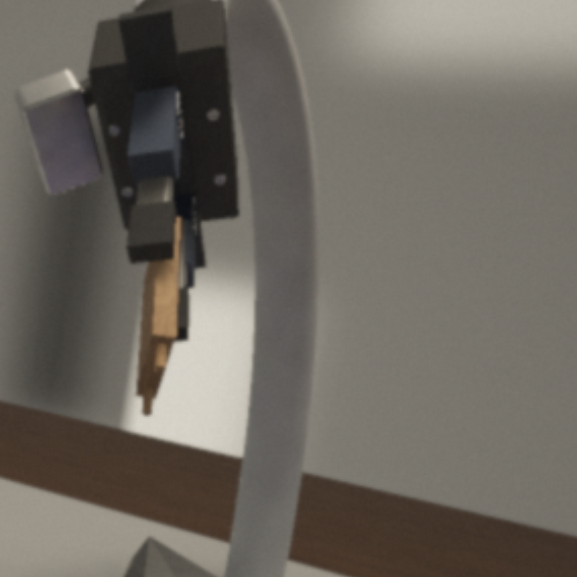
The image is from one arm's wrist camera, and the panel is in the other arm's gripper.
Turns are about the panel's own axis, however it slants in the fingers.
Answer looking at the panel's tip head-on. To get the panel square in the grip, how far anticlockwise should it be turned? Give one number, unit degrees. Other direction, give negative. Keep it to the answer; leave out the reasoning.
19.7

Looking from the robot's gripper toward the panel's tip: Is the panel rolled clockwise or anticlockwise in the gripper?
Anticlockwise

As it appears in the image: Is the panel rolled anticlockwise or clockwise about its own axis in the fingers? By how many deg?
Clockwise, 19.7 deg

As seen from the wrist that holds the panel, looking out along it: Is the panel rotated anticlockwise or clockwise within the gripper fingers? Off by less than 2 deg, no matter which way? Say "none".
Anticlockwise
